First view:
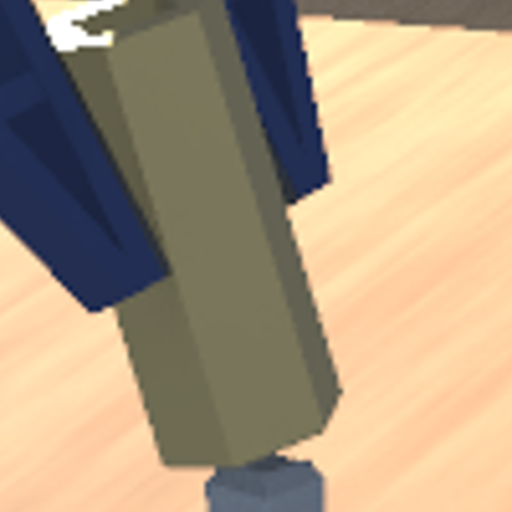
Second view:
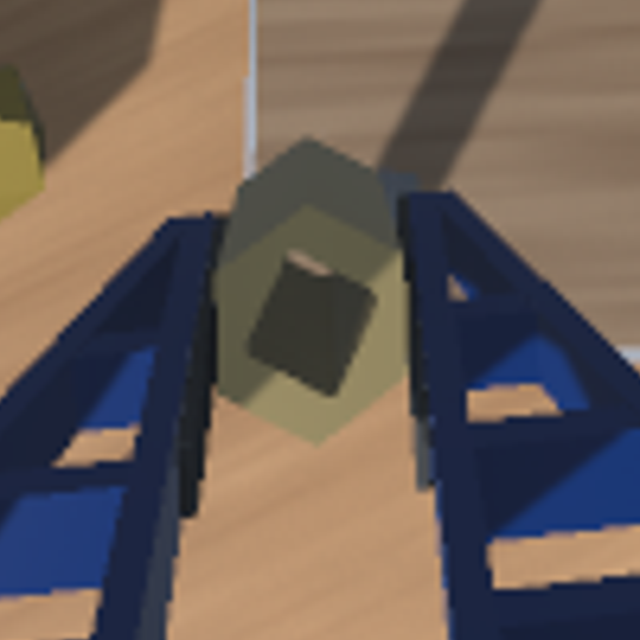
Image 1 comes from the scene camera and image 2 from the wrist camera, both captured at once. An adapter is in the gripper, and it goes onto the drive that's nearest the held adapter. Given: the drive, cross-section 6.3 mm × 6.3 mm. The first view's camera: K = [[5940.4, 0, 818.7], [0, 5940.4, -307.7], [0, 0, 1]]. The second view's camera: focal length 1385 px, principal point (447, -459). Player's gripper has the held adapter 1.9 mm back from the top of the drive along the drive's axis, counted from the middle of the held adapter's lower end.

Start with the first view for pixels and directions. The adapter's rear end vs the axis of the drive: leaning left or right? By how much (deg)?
Left, 16 deg
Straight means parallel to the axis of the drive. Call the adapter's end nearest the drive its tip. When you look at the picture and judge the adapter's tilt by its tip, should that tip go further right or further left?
The tip should go further left.
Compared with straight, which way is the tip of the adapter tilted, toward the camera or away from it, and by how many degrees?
Away from the camera, 2°
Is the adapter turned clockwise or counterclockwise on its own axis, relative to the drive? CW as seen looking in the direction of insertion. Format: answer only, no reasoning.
Clockwise
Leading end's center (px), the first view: (254, 432)
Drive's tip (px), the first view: (265, 461)
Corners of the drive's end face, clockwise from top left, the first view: (214, 463), (263, 446), (316, 460), (267, 477)
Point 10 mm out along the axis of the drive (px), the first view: (264, 328)
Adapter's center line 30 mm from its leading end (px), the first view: (135, 47)
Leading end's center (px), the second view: (310, 222)
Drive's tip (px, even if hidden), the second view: (316, 206)
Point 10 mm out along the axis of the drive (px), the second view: (292, 206)
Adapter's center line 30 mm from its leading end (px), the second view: (312, 313)
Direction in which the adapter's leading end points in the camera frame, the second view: [-0.10, 0.27, 0.96]
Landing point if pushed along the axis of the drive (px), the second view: (314, 221)
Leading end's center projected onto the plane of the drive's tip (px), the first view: (254, 457)
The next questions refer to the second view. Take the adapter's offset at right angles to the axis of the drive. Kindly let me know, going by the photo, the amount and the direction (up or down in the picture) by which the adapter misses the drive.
Down, 1 mm
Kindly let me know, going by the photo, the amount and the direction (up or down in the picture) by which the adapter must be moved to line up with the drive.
Up, 1 mm
